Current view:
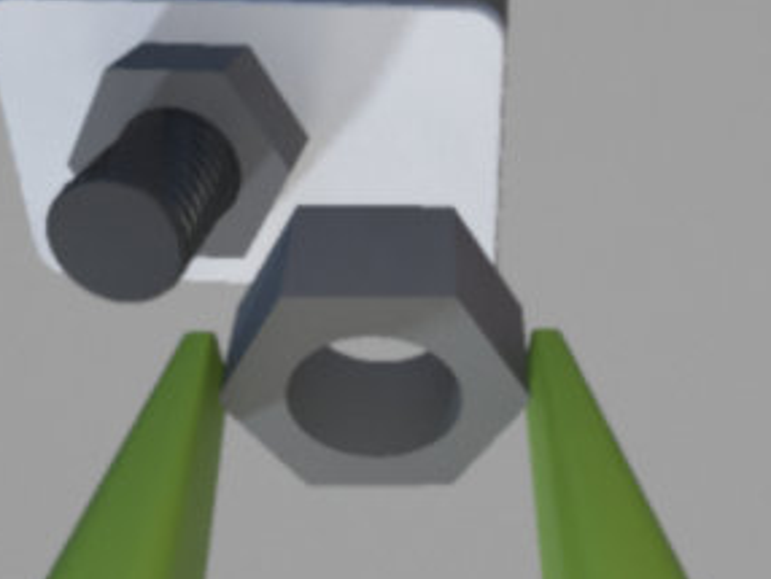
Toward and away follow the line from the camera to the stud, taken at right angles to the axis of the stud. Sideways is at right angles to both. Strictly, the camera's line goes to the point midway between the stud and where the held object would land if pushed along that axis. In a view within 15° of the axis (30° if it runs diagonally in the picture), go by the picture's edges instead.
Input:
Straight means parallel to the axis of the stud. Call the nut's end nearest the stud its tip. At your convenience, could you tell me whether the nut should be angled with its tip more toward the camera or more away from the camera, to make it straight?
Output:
Away

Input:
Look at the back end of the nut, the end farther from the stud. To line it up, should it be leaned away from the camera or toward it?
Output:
Toward it

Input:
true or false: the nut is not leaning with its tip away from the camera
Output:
true

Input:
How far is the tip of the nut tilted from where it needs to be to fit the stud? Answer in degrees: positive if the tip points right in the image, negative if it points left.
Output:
-10°

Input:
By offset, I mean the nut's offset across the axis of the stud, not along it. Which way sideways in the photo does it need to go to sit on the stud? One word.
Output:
left

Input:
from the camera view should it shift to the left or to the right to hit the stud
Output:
to the left

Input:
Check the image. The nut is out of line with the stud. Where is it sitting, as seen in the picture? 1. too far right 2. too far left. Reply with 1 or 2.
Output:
1
